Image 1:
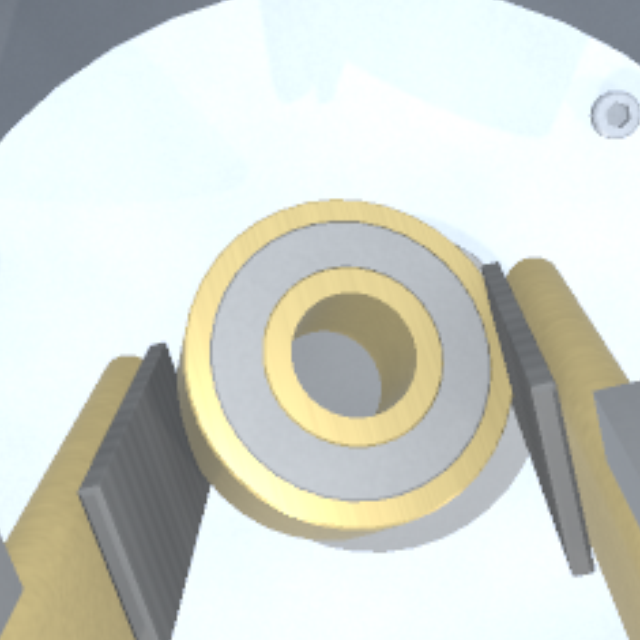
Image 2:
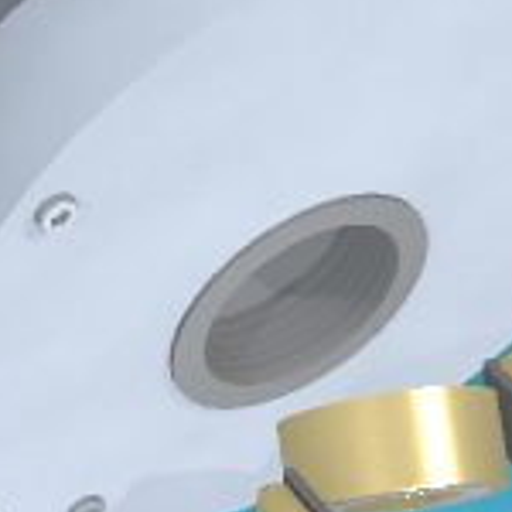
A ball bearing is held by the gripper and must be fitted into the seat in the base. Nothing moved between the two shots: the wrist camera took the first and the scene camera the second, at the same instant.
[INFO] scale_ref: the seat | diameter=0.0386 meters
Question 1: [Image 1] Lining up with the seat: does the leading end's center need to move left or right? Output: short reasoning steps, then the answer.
Leading end at [326, 385], seat at [373, 392]
Gap along the axis ≈ 20.3 mm
Pushed straight in, it lands at [329, 345]
Its miss has a component of 43.2 px left
Scale that way ≈ 6.74 px/mm
Offset = 43.2 / 6.74 = 6.4 mm
Answer: Right

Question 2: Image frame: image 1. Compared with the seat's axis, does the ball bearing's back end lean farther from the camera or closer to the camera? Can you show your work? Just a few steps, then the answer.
Leading end at [326, 385]
10 mm back along its center line: [342, 367]
If it were straight, that would be at [324, 410]
The difference has a component of 39.9 px closer to the camera
At about 8.29 px/mm, that's 39.9 / 8.29 = 4.8 mm
Its back end leans asin(4.8 / 10) = 29° that way, so its leading end points farther from the camera
Answer: Closer

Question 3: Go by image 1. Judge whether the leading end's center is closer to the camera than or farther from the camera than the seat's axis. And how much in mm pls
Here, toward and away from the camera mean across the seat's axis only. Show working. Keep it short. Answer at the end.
Image 1: leading end at [326, 385], seat at [373, 392]
Image 2: leading end at [386, 409], seat at [302, 306]
Let g be the gap along the axis, d the offset away from image 1's camera, and s the offset to the right in image 1
s ≈ -6.4 mm
In image 1 it looks -1.3 mm out along the axis: 0.3 g + 0.95 d + 0.07 s = -1.3
In image 2 it looks 22.4 mm out along the axis: 0.87 g - 0.41 d - 0.27 s = 22.4
Solving: g = 20.3 mm, d = -7.3 mm
Answer: 7.3 mm closer
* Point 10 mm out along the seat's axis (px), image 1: [375, 414]
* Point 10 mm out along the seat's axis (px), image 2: [333, 348]
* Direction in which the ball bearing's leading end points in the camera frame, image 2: [-0.15, -0.97, 0.18]
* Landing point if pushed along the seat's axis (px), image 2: [324, 324]

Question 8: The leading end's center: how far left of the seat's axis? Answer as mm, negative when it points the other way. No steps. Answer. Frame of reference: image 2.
-1.3

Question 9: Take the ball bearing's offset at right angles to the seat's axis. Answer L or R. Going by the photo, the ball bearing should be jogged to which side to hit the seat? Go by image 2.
L

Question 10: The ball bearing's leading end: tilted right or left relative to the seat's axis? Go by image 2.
Right

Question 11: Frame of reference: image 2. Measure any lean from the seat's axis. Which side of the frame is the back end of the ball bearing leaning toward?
Left
